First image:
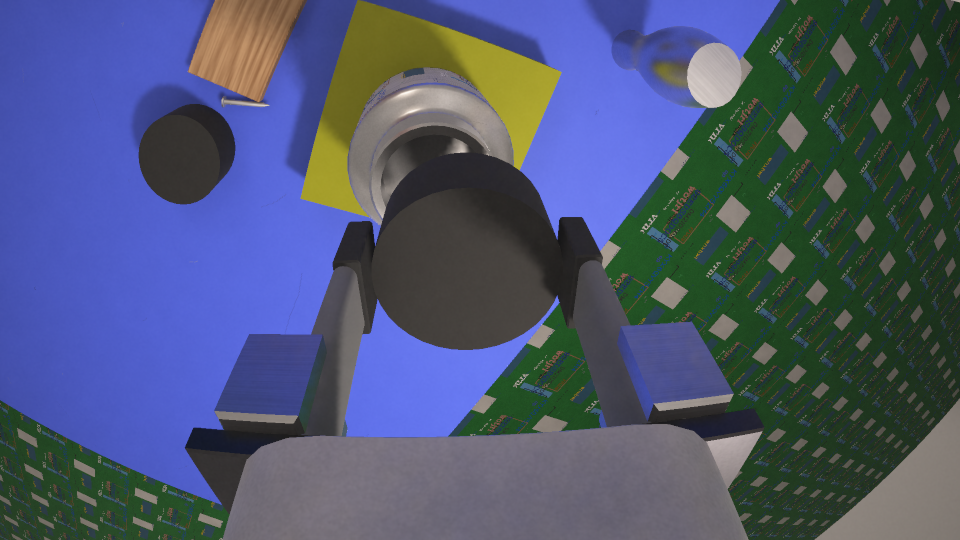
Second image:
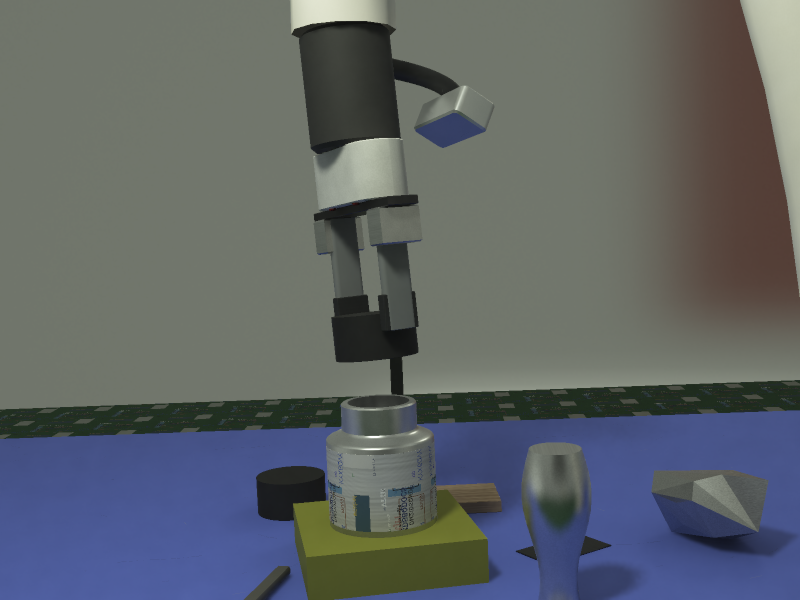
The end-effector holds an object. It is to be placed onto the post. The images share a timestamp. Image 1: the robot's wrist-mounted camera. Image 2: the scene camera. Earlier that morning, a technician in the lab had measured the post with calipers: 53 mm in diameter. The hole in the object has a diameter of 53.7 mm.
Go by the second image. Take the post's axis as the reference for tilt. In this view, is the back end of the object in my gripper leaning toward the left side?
Yes

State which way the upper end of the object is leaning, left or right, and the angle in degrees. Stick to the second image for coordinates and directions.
Left, 4 degrees

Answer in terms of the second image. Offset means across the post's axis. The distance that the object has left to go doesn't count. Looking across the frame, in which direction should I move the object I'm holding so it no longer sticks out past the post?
To the left.

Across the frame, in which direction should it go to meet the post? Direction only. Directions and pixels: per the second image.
left

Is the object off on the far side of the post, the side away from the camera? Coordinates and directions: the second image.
No

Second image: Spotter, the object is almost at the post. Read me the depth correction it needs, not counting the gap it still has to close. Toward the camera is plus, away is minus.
-9.8 mm

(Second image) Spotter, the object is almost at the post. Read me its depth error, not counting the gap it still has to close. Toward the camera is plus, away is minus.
+9.8 mm

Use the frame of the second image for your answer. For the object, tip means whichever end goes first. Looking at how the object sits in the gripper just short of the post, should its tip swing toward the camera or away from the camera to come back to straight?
Its tip should swing 4° away from the camera.
